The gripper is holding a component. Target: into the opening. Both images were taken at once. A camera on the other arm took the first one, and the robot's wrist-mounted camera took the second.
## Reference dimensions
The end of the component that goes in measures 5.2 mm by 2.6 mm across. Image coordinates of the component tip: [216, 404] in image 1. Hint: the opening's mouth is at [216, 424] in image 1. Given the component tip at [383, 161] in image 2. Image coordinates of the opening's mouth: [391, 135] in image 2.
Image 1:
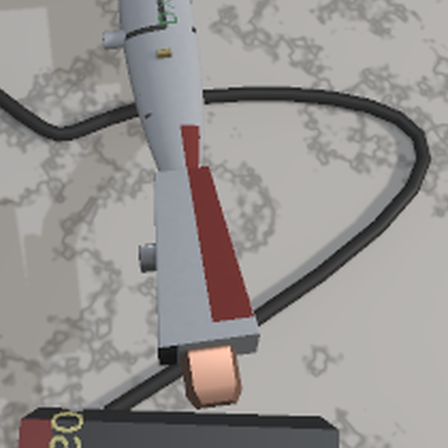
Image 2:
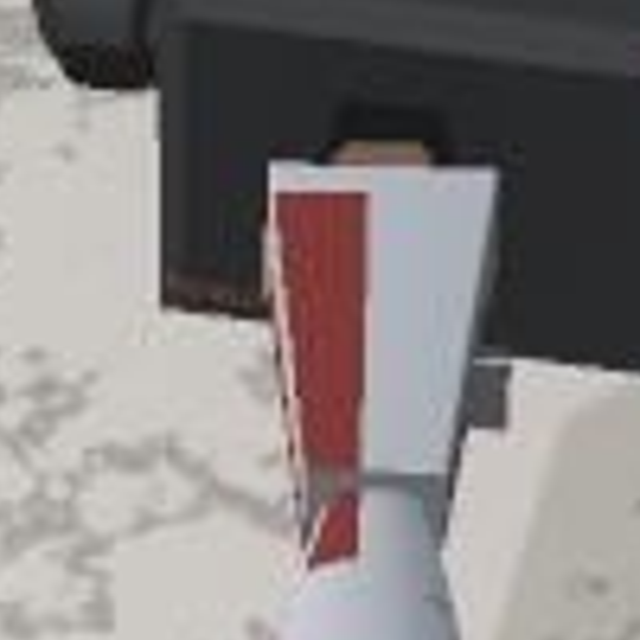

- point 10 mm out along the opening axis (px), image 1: [219, 316]
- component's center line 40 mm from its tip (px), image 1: [156, 17]
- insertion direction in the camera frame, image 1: [-0.03, 0.91, -0.41]
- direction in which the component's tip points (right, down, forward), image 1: [0.15, 0.90, -0.41]
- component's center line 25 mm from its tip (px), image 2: [372, 557]
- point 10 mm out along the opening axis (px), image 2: [344, 277]
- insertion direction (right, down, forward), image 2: [0.16, -0.58, 0.80]
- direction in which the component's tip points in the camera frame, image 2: [-0.02, -0.59, 0.81]
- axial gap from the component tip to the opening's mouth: 1.8 mm
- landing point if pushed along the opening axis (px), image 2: [392, 136]
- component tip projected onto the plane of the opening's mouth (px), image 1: [216, 424]
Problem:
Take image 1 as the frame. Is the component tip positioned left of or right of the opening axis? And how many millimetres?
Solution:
0.0 mm
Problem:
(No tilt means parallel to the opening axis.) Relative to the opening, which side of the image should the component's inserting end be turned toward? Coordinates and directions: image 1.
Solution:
Left
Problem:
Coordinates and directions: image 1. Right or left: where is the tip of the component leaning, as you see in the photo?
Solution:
right
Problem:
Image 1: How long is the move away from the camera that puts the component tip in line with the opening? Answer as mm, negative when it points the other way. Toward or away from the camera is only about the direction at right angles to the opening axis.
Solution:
-0.1
